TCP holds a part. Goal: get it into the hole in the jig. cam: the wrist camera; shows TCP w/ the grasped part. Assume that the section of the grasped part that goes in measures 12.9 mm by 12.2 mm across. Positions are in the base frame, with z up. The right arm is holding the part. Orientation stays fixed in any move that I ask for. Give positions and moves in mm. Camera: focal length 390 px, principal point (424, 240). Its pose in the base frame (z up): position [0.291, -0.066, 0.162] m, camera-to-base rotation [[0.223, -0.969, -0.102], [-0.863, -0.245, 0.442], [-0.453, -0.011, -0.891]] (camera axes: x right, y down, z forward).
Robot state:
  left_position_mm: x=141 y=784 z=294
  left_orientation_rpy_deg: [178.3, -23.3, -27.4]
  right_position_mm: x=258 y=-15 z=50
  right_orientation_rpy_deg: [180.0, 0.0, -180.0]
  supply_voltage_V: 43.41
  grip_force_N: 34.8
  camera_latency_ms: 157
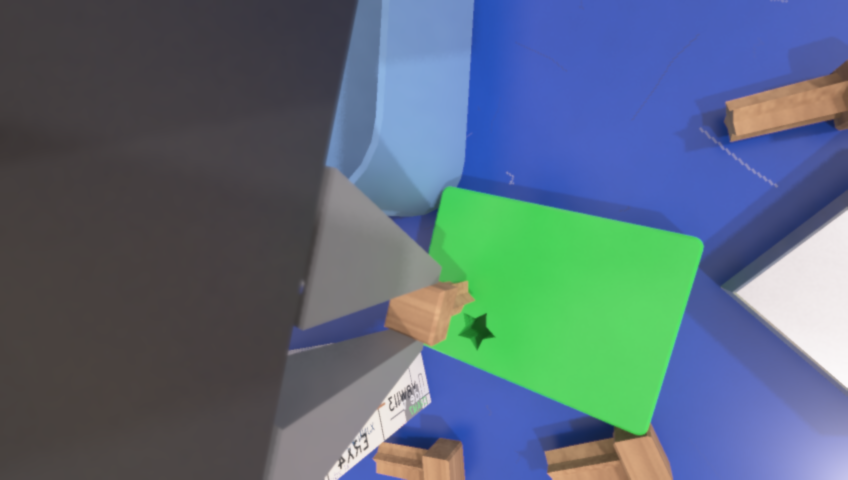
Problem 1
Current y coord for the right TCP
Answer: -15
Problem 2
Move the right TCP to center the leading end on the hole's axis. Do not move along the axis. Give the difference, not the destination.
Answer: x=-12 y=-9 z=0
